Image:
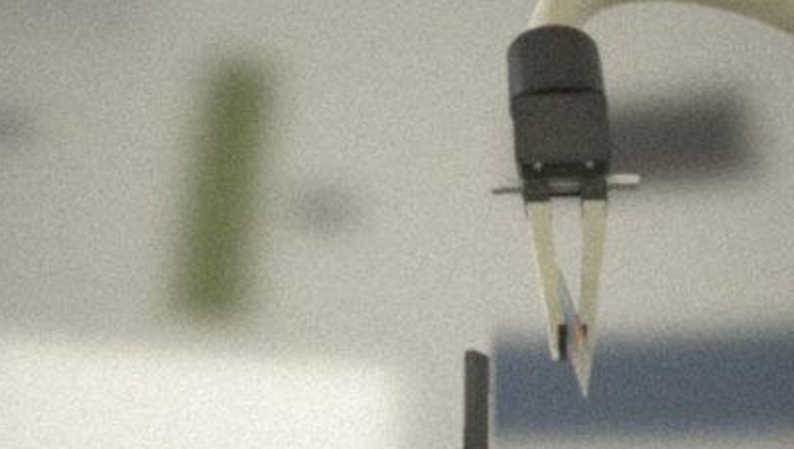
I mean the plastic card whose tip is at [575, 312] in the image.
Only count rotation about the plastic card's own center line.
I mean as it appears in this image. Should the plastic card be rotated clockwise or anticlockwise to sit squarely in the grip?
Clockwise

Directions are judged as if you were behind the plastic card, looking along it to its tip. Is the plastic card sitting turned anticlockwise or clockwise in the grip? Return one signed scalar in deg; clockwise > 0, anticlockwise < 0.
17.6

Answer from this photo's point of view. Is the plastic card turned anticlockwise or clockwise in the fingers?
Anticlockwise
